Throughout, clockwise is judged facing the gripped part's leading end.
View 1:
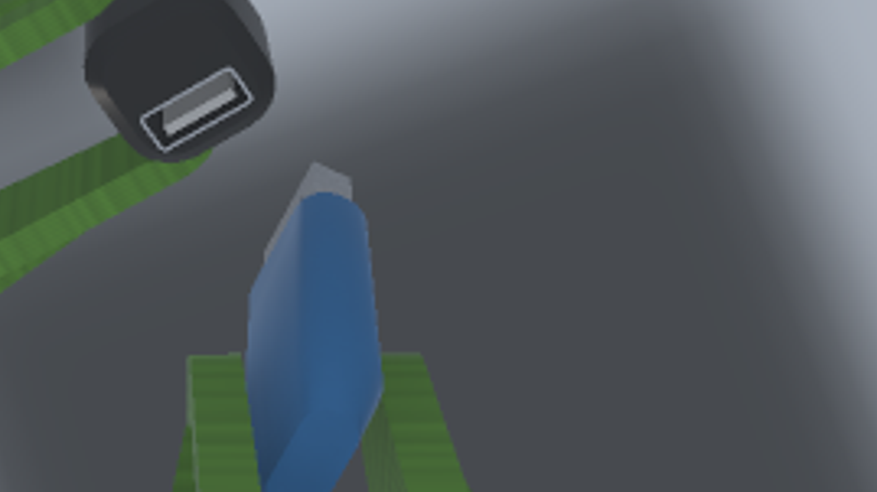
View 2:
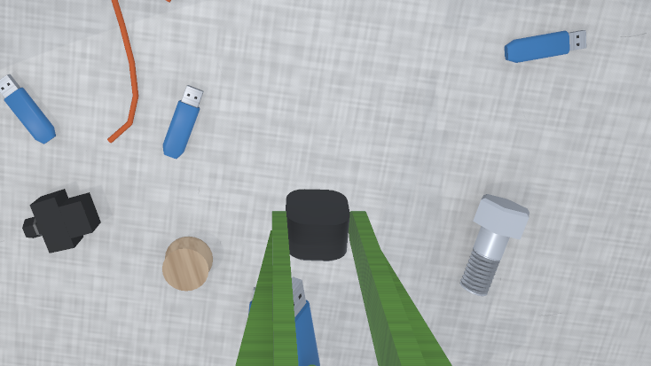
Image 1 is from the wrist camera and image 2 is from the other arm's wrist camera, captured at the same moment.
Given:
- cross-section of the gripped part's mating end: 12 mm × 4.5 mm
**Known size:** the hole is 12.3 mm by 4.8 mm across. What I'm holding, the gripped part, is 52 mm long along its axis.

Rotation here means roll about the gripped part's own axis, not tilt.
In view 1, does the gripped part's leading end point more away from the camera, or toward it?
Away
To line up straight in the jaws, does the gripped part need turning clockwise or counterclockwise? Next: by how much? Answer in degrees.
Clockwise, 25°
